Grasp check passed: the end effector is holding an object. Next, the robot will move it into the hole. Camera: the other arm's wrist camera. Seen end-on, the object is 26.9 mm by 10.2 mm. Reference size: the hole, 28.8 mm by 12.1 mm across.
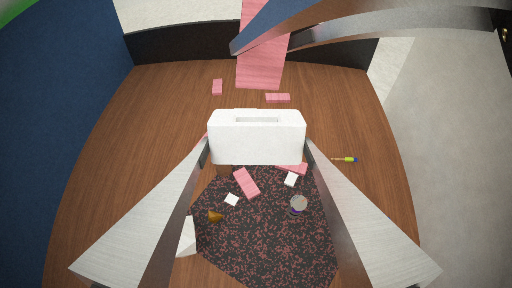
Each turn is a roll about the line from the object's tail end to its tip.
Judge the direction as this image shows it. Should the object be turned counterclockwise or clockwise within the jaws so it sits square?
counterclockwise

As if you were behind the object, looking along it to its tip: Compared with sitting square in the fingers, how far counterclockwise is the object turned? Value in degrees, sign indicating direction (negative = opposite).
-30

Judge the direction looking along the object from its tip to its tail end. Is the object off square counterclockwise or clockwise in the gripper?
counterclockwise

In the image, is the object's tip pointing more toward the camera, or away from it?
away
